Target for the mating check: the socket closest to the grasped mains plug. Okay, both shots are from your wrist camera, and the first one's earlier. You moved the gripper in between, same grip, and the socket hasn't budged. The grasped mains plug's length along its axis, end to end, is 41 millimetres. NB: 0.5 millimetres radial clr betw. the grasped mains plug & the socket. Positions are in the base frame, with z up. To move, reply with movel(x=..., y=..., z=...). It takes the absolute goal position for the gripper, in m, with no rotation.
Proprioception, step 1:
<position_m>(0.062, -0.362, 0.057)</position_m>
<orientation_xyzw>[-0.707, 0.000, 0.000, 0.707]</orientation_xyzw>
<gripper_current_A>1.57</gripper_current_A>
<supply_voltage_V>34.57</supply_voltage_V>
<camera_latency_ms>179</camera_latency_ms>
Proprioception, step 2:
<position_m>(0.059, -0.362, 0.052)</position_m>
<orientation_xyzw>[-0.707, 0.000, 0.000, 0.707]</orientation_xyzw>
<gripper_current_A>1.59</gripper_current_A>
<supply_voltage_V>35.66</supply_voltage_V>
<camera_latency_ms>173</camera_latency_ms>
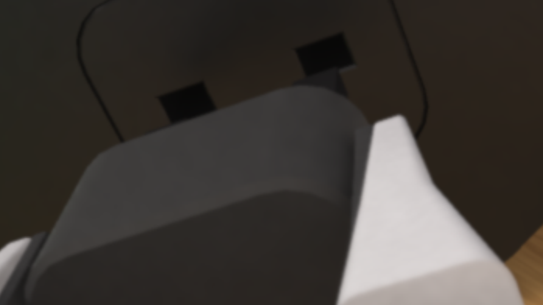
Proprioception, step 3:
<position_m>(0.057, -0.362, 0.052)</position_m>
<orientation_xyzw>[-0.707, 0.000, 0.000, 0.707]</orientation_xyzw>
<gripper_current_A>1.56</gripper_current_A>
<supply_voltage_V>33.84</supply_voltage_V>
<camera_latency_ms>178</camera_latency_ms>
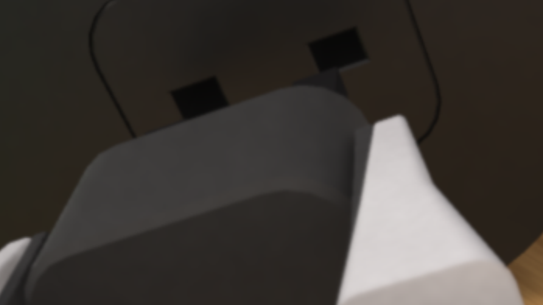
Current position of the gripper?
(0.057, -0.362, 0.052)
